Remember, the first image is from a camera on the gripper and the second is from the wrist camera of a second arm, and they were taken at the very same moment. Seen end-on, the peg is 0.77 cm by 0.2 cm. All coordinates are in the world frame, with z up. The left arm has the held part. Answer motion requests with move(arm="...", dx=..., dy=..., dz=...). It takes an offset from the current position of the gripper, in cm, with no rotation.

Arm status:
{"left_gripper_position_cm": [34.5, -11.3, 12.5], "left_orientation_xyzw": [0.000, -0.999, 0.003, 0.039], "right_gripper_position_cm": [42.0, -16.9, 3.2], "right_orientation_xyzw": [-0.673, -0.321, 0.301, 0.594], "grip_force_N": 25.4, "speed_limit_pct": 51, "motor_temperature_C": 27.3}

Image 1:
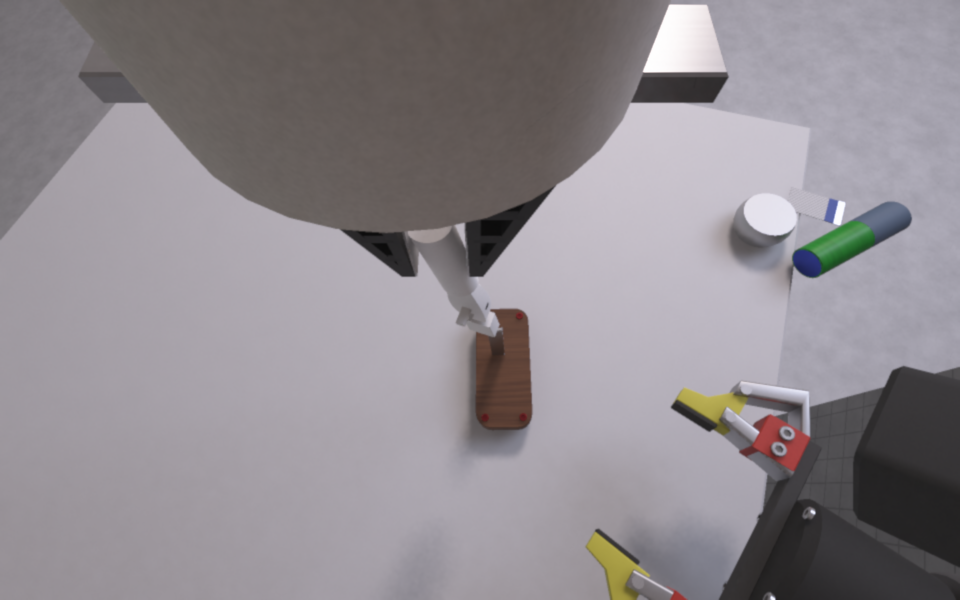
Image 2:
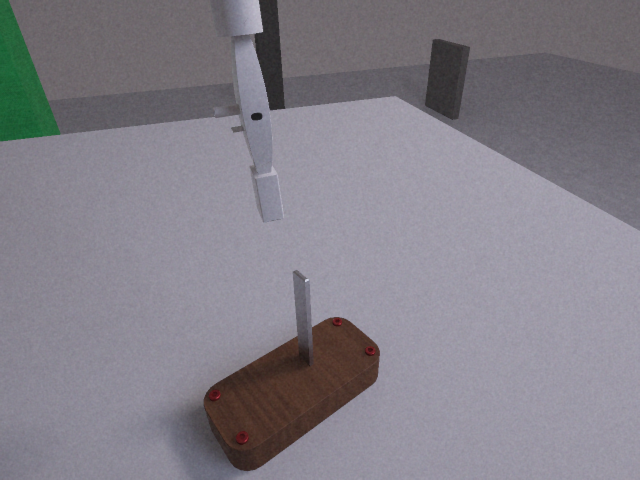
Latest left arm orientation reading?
[0.000, -0.999, 0.003, 0.039]
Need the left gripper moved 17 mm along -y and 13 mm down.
move(arm="left", dx=0.0, dy=-1.7, dz=-1.3)
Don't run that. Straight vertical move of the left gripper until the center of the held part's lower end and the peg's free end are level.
move(arm="left", dx=0.0, dy=0.0, dz=-2.7)
